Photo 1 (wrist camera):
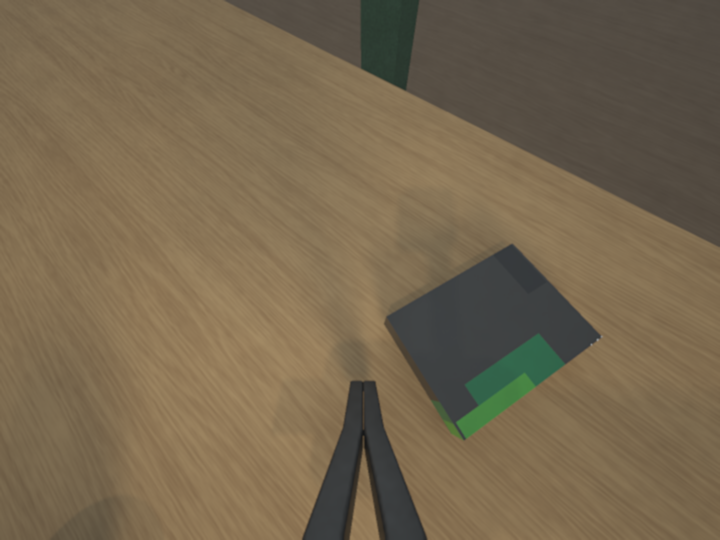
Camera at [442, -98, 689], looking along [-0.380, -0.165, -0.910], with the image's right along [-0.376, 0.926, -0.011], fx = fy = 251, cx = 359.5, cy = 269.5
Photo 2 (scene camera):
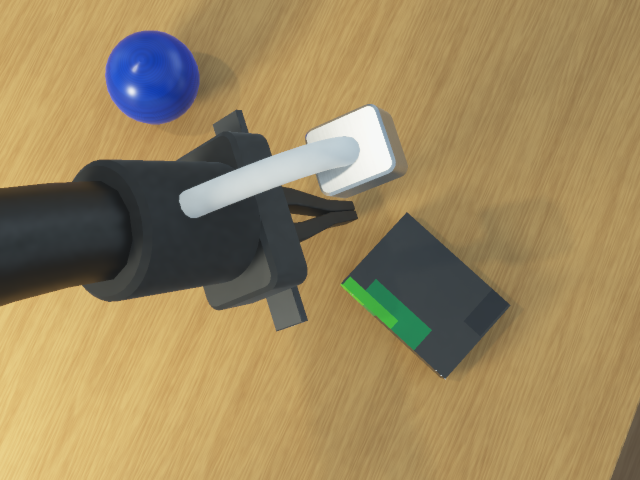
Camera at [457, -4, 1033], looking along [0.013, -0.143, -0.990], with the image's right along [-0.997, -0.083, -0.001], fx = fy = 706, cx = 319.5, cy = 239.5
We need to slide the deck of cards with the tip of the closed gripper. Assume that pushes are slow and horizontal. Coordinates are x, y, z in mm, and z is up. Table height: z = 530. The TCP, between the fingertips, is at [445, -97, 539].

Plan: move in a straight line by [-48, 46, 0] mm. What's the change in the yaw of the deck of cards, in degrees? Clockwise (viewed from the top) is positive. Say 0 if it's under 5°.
0

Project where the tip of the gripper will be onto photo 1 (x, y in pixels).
[467, 339]

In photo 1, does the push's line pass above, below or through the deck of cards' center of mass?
Through it

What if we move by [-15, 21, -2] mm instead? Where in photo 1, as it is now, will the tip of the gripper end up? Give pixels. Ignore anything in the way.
[407, 377]

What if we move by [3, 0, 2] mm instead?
[361, 396]
